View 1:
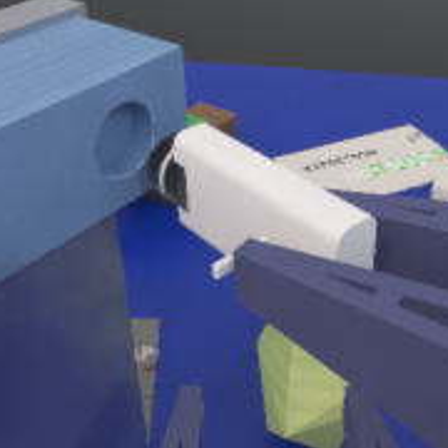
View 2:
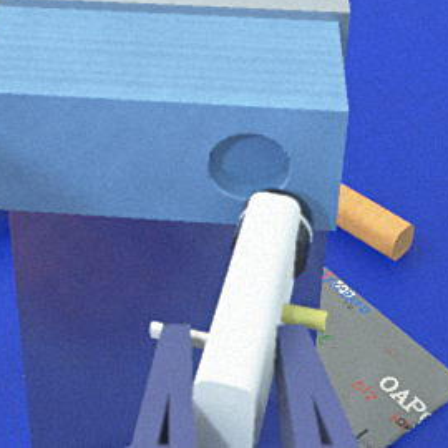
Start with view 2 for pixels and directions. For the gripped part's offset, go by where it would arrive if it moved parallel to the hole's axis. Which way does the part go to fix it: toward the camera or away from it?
Toward the camera, 4.9 mm.
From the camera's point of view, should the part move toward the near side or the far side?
Toward the near side.
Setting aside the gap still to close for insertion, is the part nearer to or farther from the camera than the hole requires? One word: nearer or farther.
farther
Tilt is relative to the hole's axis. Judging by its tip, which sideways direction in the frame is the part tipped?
Right
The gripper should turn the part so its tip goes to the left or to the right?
So the tip goes to the left.
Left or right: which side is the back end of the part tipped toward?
Left
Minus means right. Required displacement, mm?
5.0 mm
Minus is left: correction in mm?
-5.0 mm
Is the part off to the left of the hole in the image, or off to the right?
It's off to the right.
